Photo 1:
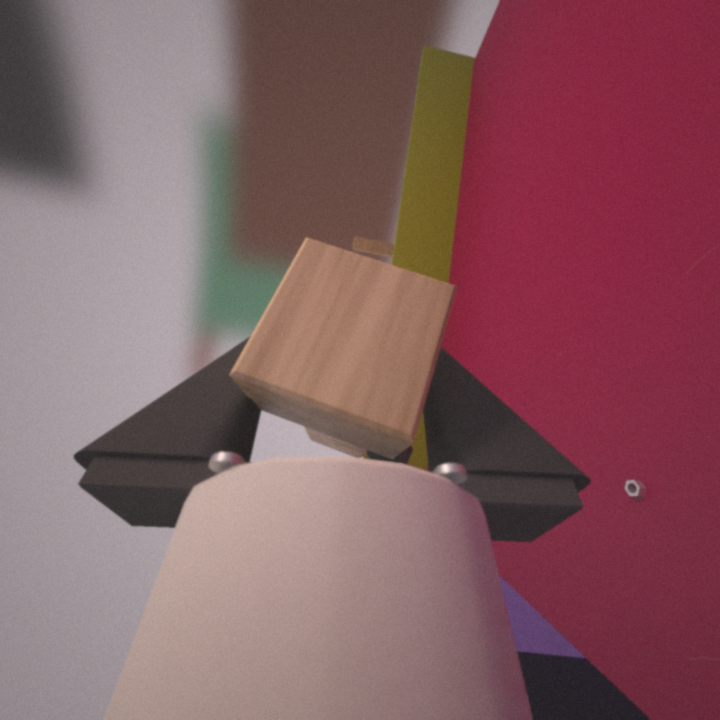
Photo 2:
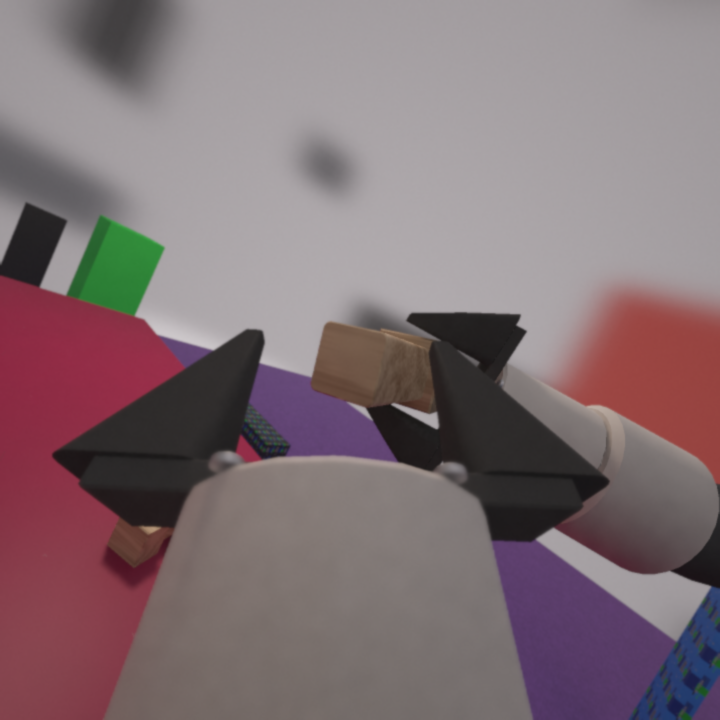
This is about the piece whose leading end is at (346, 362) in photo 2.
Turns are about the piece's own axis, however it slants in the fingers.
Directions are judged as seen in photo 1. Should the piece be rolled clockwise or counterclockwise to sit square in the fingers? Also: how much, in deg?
counterclockwise, 17.2°
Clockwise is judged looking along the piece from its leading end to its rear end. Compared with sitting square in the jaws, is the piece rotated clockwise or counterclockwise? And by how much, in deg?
counterclockwise, 17.2°
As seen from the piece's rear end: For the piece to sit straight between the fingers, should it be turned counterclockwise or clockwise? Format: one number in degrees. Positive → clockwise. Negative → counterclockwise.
-17.2
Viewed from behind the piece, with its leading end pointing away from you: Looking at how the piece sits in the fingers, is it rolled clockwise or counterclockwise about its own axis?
clockwise
